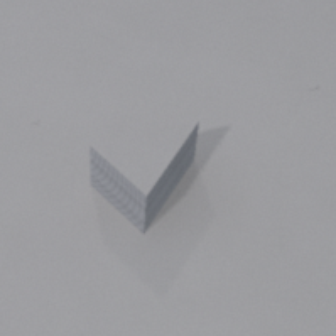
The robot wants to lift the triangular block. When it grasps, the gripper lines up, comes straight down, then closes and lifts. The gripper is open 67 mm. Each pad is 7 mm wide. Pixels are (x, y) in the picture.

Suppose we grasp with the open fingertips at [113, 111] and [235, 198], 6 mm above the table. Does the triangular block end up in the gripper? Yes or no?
Yes
